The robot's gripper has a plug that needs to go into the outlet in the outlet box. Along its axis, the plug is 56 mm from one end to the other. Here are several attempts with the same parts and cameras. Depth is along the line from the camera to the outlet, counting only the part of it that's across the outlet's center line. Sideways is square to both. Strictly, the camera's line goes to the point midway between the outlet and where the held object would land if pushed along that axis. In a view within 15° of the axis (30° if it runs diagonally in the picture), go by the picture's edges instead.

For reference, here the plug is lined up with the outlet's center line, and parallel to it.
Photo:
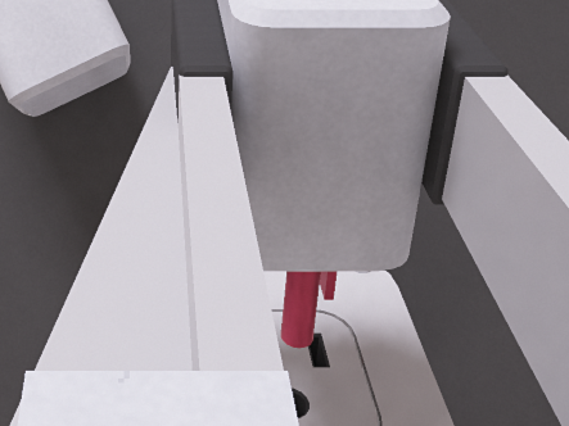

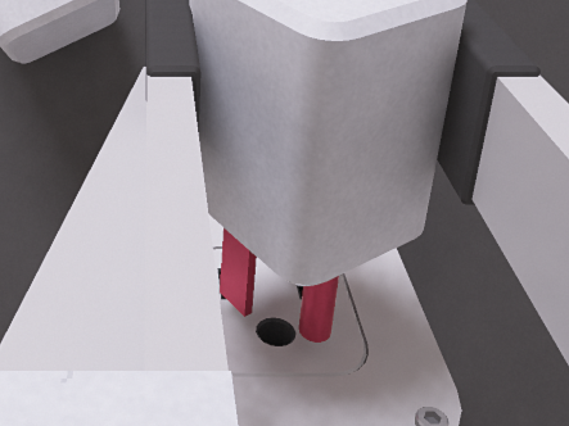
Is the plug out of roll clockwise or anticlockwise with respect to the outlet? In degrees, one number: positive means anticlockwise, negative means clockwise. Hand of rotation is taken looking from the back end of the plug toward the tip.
31.8
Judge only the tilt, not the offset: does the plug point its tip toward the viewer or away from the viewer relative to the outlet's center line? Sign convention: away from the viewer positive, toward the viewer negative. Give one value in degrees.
0.6
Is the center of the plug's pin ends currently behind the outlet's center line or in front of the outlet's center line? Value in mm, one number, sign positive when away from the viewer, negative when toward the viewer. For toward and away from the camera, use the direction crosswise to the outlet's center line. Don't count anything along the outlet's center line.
-3.3
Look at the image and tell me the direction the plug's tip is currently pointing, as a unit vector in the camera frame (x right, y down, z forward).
[0.00, 0.90, 0.45]
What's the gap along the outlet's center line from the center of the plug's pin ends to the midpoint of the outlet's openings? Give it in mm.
2.7 mm

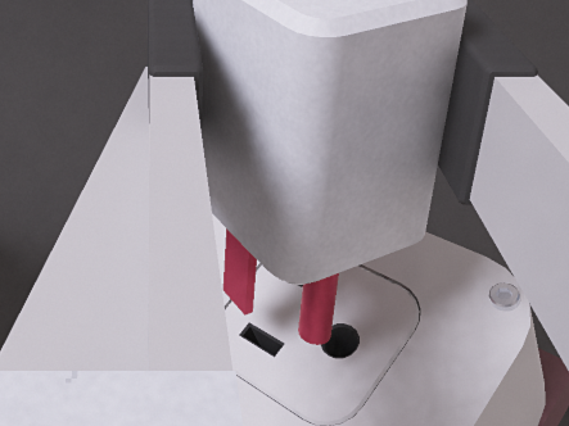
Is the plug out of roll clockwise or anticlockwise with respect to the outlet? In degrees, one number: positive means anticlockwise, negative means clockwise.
-15.8
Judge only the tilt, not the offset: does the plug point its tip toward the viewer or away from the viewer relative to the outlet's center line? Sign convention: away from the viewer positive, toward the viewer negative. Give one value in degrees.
-7.1
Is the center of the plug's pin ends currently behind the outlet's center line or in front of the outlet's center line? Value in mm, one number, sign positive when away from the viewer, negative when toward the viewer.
-1.6
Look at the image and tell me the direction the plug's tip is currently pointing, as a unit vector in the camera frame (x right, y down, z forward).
[0.00, 0.90, 0.44]
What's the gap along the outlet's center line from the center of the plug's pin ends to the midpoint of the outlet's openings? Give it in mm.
7.2 mm

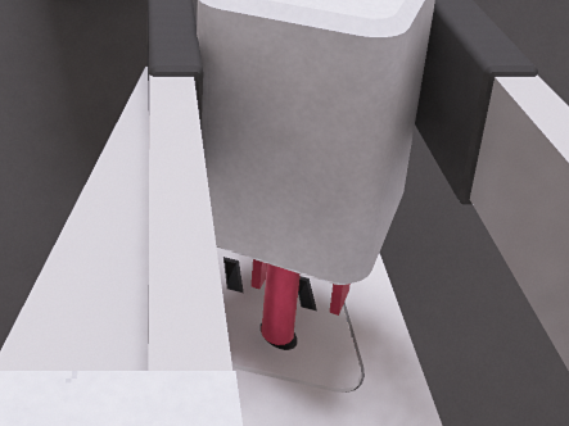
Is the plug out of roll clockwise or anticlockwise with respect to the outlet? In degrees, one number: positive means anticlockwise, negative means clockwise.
-27.2
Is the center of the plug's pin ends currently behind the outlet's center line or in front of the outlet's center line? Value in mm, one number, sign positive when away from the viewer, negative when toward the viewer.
-2.6
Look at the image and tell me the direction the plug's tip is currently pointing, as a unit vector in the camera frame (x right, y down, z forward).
[0.00, 0.90, 0.44]
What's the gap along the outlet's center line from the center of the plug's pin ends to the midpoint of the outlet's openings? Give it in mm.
2.9 mm

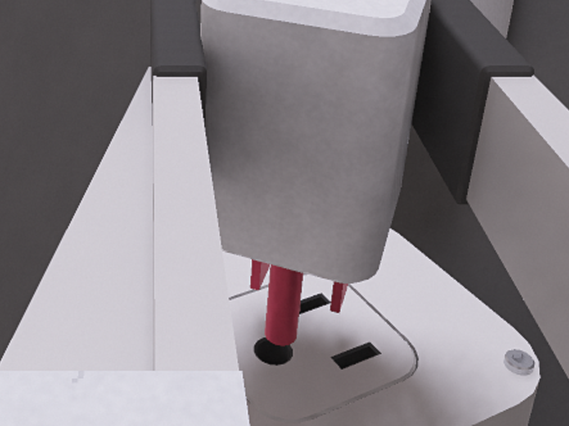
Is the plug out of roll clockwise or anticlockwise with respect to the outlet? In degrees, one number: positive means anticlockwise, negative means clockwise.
41.4
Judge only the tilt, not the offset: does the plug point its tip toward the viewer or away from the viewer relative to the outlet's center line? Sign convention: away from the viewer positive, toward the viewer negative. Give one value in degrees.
0.7
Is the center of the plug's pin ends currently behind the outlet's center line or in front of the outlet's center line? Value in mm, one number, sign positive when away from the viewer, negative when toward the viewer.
-1.9
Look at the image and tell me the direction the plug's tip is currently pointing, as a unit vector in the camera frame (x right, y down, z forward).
[0.00, 0.90, 0.44]
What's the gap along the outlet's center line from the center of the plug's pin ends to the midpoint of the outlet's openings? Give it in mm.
6.9 mm

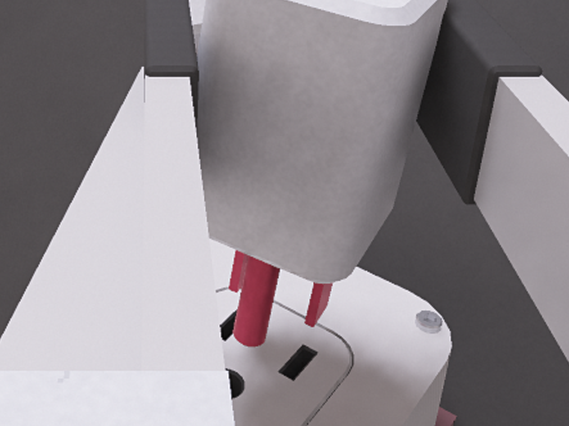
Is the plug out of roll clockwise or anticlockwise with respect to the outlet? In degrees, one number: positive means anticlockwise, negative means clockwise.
9.1
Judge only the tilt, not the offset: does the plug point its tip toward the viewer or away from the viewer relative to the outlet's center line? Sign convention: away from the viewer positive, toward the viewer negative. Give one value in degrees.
-4.2
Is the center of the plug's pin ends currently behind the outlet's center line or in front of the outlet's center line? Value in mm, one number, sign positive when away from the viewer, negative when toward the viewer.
-0.5
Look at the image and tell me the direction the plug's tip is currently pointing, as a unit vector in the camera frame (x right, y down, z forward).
[-0.11, 0.92, 0.38]
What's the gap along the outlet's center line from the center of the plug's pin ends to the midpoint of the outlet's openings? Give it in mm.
10.0 mm

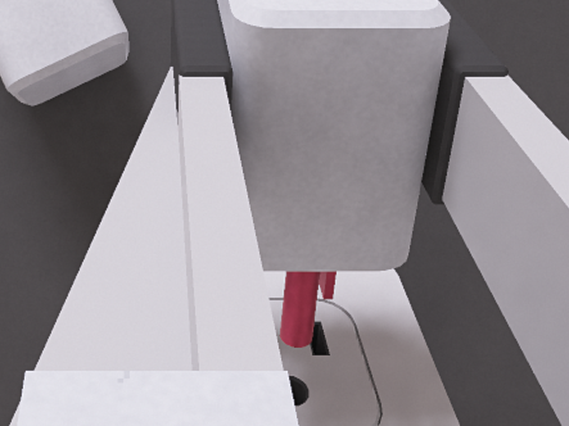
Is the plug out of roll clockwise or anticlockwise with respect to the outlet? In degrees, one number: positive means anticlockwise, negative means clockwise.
0.0
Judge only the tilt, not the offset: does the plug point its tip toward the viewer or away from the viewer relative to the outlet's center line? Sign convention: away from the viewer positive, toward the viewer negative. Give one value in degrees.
0.1
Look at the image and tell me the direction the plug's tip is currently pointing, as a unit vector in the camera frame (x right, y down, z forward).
[0.00, 0.90, 0.44]
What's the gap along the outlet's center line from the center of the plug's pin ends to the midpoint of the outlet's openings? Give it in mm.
10.7 mm

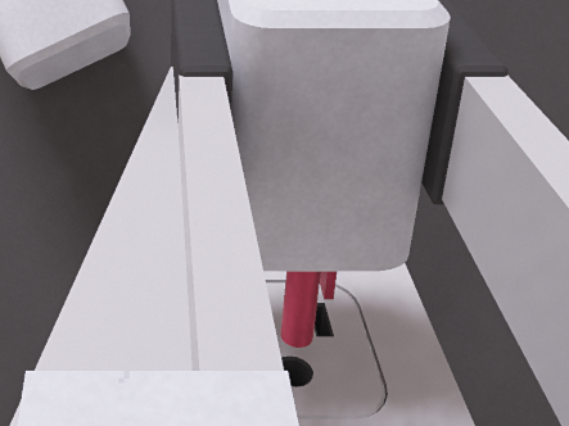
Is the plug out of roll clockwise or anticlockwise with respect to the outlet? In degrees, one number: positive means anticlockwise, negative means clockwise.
0.0
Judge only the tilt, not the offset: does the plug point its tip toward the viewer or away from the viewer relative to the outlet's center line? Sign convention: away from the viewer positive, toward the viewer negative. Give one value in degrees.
0.3
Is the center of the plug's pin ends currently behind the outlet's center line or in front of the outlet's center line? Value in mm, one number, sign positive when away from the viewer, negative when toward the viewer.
0.0
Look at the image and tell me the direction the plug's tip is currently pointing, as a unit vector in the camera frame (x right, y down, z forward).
[0.00, 0.90, 0.44]
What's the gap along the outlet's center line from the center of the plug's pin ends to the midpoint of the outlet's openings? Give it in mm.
6.7 mm
